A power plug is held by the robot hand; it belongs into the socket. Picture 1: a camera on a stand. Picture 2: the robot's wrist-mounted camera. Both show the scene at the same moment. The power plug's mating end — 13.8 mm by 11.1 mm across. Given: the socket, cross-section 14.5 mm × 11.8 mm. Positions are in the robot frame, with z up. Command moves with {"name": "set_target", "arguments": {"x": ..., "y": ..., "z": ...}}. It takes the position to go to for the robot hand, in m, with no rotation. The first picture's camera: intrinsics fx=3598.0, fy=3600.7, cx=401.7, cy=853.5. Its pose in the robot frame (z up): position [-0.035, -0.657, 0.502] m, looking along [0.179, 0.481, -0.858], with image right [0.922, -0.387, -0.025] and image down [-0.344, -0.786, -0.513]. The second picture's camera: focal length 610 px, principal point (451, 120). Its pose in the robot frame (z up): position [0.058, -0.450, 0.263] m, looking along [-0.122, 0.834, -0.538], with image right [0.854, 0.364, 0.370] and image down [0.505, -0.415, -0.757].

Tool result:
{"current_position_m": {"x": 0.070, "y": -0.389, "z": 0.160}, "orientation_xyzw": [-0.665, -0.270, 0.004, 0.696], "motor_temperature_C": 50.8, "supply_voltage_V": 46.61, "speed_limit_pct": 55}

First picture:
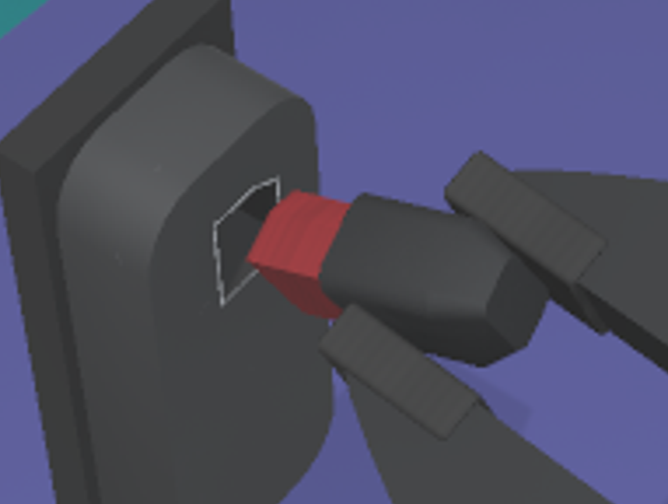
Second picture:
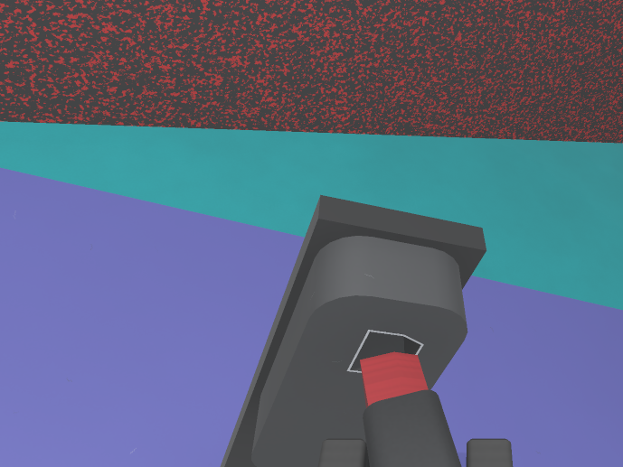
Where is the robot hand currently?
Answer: {"x": 0.070, "y": -0.389, "z": 0.160}
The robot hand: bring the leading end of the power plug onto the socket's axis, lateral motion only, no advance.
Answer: {"name": "set_target", "arguments": {"x": 0.070, "y": -0.389, "z": 0.157}}
